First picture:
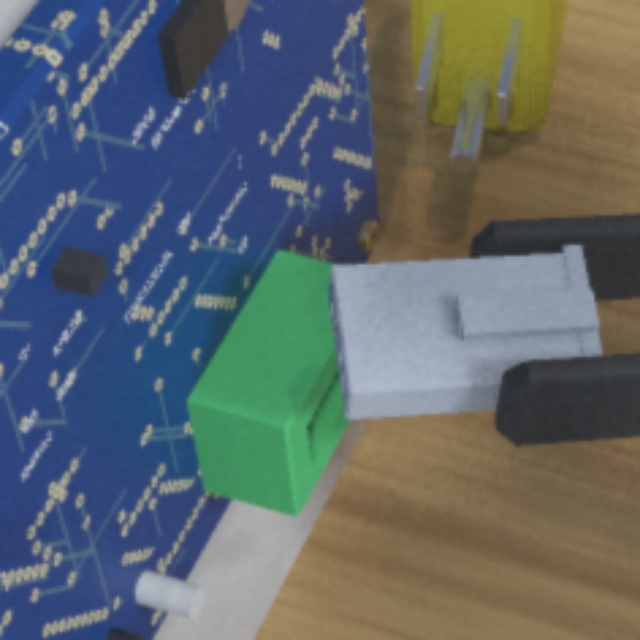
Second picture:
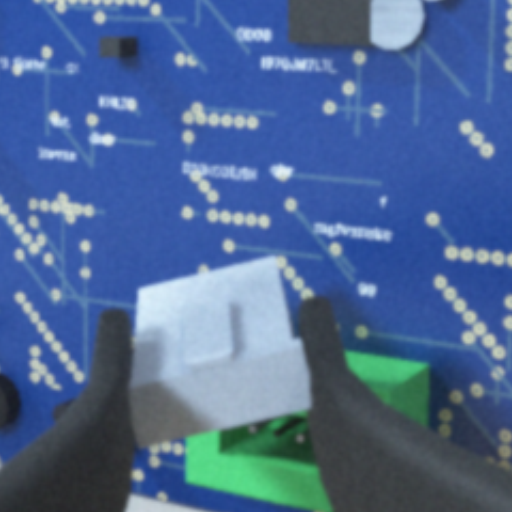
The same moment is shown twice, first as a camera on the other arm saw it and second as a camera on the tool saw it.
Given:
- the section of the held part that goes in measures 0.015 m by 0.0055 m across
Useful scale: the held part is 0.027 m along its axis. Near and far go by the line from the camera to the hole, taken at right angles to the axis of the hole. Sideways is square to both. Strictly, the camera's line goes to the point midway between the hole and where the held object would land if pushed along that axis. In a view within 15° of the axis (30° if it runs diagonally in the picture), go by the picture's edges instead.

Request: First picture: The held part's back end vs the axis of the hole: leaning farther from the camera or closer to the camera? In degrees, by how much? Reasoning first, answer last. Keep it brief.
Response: If it were straight, the held part would be seen about 72° from end-on
It's seen about 97° from end-on
Its back end leans 97 - 72 = 25° farther from the camera, so its leading end points closer to the camera
=> 25 degrees farther

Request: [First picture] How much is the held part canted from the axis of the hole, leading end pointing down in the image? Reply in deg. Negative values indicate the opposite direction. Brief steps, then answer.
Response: Leading end at (337, 343)
20 mm back along its center line: (525, 331)
If it were straight, that would be at (519, 391)
The difference has a component of 62.1 px up in the image
At about 9.76 px/mm, that's 62.1 / 9.76 = 6.4 mm
Its back end leans asin(6.4 / 20) = 19° that way, so its leading end points down in the image
=> 19

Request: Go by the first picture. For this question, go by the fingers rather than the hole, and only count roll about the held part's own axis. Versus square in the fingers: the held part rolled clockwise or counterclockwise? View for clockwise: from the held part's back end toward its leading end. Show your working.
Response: Across its leading end, its midline runs from (328, 280) to (347, 407)
Square in the fingers, that would run from (328, 288) to (348, 399)
So it's rolled about 11° counterclockwise
=> Counterclockwise

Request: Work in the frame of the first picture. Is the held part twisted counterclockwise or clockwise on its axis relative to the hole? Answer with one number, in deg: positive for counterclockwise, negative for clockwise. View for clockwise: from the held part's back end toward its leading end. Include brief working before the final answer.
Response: Across its leading end, its midline runs from (328, 280) to (347, 407)
Matched to the hole, that would run from (328, 290) to (348, 397)
So it's rolled about 13° counterclockwise
=> 13

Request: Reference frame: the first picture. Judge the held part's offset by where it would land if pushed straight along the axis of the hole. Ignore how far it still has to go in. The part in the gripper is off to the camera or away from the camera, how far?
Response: To the camera, 16.7 mm.

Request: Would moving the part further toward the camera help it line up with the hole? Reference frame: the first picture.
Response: No

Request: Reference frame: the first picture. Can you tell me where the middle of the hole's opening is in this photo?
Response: (336, 396)

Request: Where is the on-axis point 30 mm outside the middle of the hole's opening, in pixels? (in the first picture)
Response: (588, 464)

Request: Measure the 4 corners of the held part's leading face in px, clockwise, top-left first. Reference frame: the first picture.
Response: (330, 266), (349, 394), (345, 419), (327, 294)

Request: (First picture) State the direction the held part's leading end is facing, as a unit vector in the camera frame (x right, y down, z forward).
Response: [-0.98, 0.09, -0.19]

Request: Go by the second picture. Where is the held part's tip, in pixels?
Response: (213, 294)

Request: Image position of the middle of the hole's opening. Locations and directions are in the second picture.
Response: (281, 439)

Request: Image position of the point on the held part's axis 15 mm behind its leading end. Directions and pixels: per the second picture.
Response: (216, 347)

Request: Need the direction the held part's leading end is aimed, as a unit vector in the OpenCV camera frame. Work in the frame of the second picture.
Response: [0.00, -0.27, 0.96]

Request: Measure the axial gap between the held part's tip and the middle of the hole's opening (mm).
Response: 4.1

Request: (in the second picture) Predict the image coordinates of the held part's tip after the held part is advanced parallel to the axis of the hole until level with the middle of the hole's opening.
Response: (231, 287)

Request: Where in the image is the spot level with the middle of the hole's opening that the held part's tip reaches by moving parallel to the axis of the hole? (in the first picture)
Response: (301, 333)
